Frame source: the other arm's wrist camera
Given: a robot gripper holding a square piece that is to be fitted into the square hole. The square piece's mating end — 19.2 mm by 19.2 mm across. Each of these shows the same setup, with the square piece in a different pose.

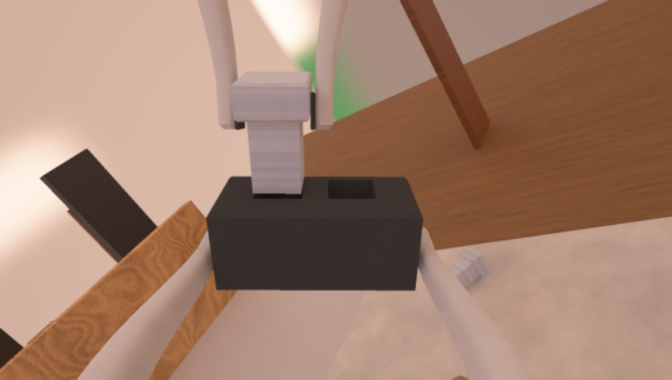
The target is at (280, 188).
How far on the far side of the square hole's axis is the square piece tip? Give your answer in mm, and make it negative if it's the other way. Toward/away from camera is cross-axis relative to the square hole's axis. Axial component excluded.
0.0
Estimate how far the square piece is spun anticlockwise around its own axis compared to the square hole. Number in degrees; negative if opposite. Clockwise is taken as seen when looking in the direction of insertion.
0
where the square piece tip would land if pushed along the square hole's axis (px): (280, 188)

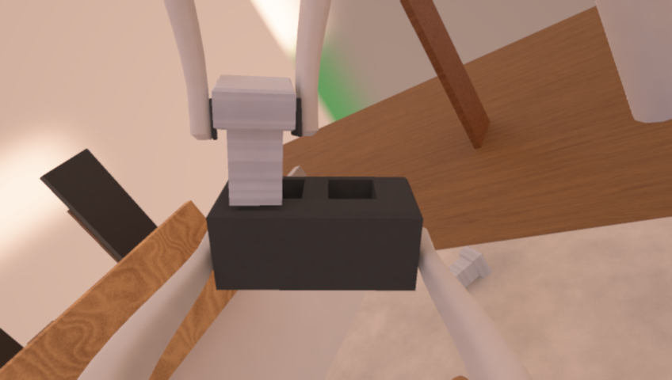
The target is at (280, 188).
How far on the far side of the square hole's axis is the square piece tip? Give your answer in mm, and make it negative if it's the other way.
-9.1
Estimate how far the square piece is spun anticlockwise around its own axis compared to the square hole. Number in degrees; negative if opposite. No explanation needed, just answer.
9
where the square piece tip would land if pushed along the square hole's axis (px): (256, 199)

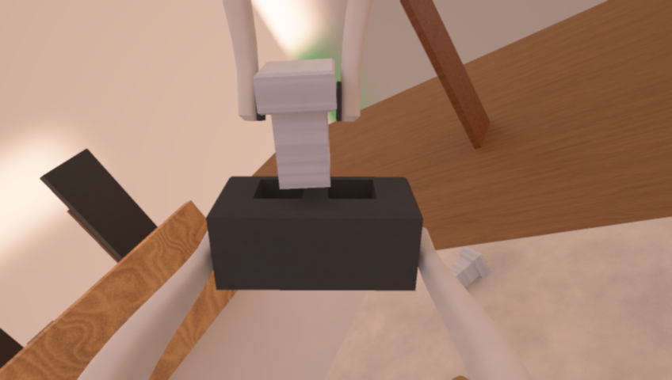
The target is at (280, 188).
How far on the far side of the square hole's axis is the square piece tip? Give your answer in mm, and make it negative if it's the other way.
-6.6
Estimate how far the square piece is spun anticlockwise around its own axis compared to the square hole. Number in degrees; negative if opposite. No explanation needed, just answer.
0
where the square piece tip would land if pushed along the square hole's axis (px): (306, 194)

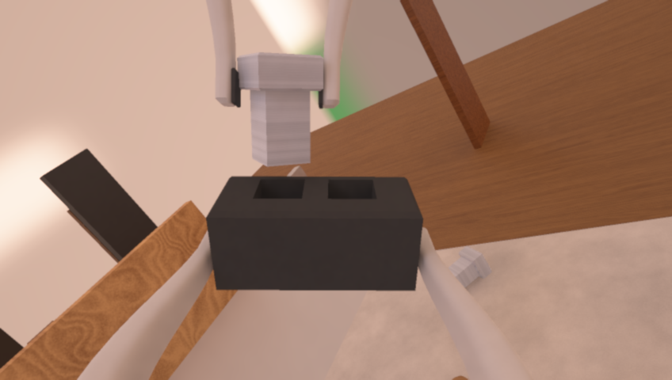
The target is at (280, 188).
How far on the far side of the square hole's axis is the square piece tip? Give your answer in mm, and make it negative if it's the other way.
10.2
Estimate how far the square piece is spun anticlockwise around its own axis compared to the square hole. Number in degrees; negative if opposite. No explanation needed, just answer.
29
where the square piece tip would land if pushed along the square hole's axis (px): (281, 178)

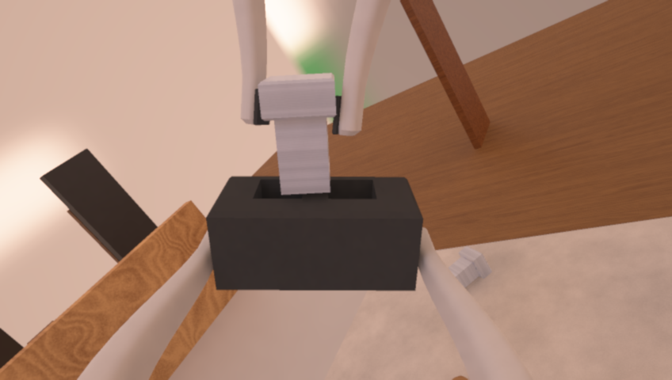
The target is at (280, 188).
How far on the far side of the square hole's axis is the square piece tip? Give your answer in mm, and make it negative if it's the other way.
-2.6
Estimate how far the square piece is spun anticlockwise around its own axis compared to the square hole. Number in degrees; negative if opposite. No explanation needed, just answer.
1
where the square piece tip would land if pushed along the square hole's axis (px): (307, 190)

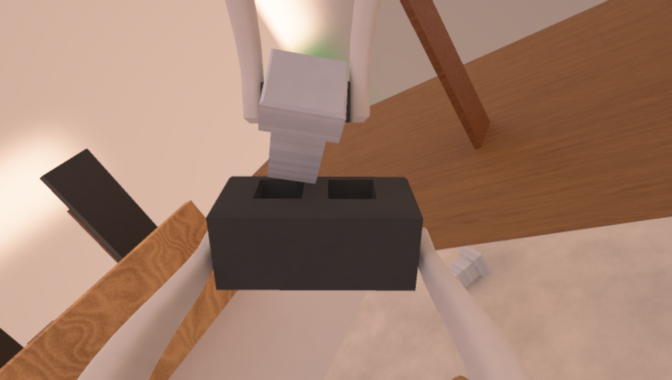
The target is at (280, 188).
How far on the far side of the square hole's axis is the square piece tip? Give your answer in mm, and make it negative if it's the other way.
0.4
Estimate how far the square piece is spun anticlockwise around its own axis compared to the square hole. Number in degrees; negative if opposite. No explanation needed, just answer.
0
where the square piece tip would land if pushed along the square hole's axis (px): (295, 187)
